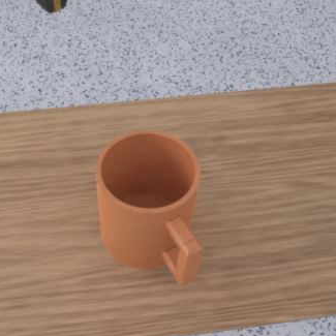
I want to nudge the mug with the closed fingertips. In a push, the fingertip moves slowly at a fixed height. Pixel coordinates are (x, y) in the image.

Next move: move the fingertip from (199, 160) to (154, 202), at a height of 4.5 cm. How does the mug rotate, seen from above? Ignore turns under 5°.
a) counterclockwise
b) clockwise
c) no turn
c
